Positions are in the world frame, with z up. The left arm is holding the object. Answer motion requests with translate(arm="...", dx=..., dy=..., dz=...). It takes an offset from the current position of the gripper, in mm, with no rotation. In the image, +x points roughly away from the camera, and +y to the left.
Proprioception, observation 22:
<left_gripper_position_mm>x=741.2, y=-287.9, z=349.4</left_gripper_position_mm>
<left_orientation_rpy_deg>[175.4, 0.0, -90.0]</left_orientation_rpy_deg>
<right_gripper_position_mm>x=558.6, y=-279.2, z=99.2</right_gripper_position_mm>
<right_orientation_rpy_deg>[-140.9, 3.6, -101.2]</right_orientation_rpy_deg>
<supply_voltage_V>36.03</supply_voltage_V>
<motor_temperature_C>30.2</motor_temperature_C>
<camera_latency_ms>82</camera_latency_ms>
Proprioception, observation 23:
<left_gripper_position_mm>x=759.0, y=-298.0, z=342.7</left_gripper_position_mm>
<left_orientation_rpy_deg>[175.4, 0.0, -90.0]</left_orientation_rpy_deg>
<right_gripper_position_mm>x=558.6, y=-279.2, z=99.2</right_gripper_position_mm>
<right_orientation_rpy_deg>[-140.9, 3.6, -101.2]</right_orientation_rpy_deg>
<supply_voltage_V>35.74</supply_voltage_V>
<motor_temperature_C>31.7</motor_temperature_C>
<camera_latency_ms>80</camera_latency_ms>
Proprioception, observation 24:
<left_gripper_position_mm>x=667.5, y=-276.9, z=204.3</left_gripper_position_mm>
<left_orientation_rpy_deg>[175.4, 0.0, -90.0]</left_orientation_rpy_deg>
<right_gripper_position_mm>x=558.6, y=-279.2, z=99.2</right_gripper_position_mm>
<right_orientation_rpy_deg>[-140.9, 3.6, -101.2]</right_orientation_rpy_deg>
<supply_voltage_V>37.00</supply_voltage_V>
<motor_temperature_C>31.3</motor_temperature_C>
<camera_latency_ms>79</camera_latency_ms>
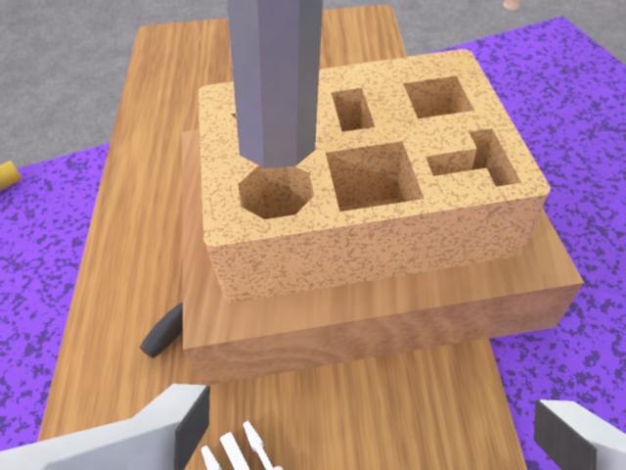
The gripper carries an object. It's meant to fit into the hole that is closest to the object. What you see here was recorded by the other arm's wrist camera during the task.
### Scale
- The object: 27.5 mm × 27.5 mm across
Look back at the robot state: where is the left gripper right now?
x=667.5, y=-276.9, z=204.3
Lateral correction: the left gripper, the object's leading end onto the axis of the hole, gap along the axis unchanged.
translate(arm="left", dx=-0.2, dy=2.7, dz=0.0)
